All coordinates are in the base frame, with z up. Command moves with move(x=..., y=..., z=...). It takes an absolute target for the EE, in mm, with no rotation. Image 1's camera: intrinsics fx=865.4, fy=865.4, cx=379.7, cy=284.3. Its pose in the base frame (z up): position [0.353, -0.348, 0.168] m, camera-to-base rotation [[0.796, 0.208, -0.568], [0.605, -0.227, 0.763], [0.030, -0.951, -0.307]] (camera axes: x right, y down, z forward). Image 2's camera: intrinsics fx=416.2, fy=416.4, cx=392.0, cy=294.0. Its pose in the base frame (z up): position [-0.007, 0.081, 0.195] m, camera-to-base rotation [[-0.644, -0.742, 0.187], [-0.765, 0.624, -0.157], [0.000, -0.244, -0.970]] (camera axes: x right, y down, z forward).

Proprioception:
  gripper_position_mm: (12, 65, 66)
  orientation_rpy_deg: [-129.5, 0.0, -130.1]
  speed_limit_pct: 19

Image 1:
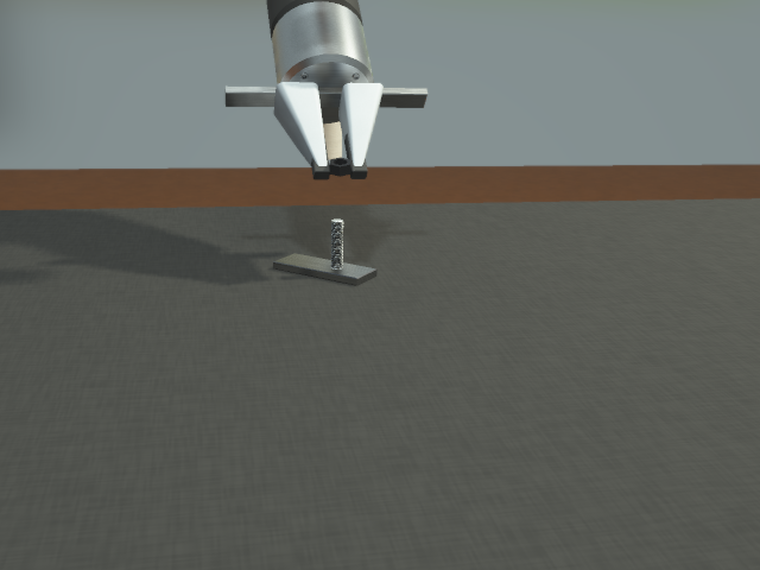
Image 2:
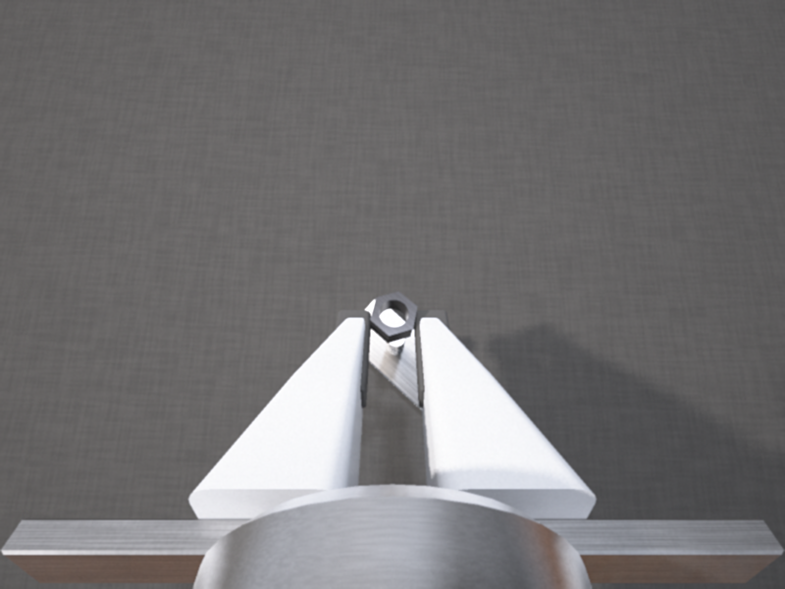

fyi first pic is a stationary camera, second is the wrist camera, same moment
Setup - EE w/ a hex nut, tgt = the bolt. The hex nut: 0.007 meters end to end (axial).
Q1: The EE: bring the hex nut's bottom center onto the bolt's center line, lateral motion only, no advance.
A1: move(x=11, y=64, z=66)
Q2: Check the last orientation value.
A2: [-129.5, 0.0, -130.1]
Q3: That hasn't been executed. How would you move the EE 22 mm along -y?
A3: move(x=12, y=43, z=66)
